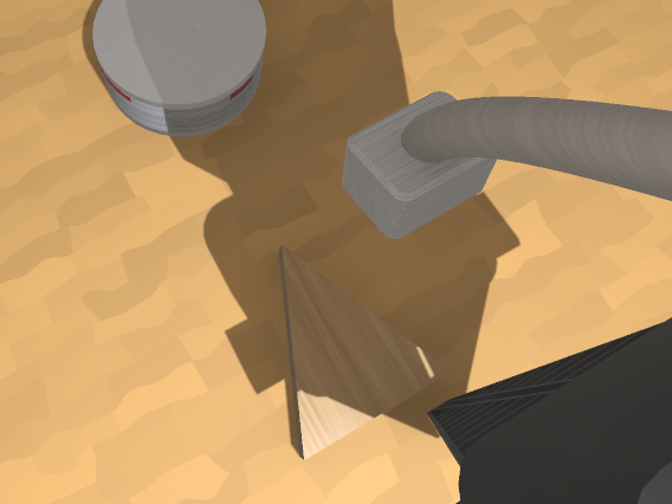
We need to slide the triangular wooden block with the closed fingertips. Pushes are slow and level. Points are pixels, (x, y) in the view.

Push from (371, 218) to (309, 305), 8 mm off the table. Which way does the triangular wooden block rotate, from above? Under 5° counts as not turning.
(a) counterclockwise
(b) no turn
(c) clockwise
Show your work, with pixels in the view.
In the view, it goes mostly down.
The center of mass is at (341, 354).
The push's line passes left of the center of mass.
Pushing down, left of the center of mass, turns it counterclockwise.
Answer: a
